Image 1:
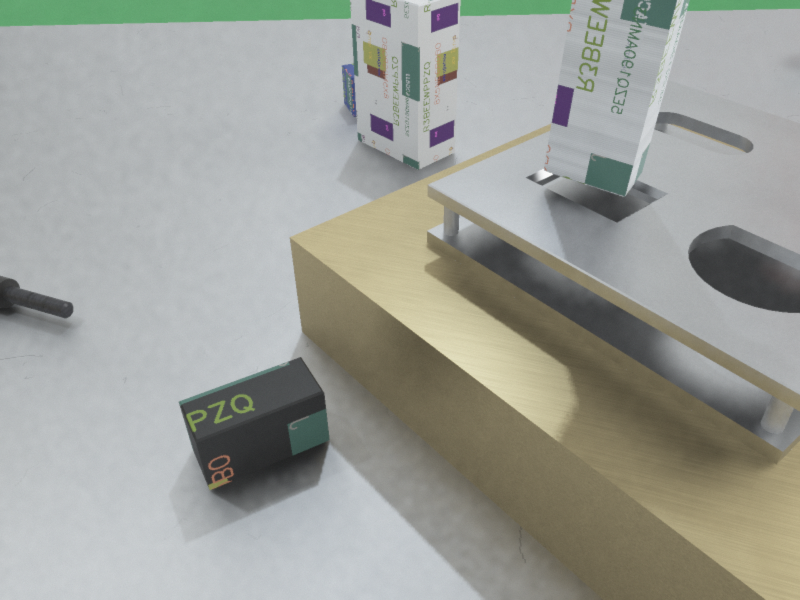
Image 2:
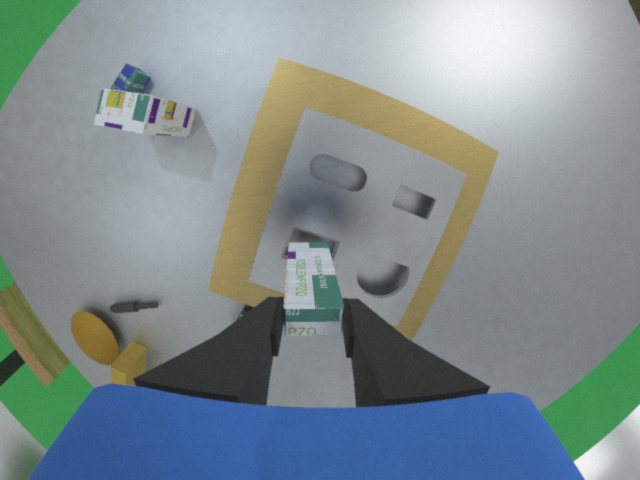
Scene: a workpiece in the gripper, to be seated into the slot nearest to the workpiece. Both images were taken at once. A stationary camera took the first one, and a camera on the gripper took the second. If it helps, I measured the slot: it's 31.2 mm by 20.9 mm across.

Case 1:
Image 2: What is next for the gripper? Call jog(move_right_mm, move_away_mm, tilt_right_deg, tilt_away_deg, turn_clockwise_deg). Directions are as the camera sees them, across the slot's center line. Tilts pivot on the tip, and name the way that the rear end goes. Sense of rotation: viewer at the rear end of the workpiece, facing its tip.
jog(1.4, -0.7, -3, -2, 18)
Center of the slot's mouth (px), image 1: (595, 185)
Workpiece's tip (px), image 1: (592, 173)
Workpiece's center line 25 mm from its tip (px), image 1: (609, 97)
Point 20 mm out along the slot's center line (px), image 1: (606, 124)
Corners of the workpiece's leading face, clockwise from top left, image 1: (564, 151), (638, 174), (623, 196), (546, 172)
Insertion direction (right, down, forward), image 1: [0.01, 0.78, 0.62]
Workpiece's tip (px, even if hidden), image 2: (307, 252)
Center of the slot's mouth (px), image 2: (310, 250)
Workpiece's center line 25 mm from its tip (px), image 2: (309, 268)
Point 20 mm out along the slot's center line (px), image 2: (309, 260)
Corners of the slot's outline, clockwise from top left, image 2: (293, 228), (336, 243), (326, 270), (284, 256)
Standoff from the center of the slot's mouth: 4.1 mm
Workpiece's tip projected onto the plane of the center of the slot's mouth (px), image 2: (308, 250)
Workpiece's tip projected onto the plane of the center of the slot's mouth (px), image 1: (590, 185)

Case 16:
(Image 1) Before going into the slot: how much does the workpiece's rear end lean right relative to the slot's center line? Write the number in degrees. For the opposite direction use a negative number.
+2

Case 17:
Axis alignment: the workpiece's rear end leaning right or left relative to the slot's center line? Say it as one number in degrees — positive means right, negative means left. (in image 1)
+2

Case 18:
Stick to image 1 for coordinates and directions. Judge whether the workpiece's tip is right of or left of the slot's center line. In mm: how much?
1.5 mm left

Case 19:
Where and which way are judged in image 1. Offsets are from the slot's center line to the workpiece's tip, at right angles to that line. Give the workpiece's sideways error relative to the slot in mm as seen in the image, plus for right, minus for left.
-1.5 mm
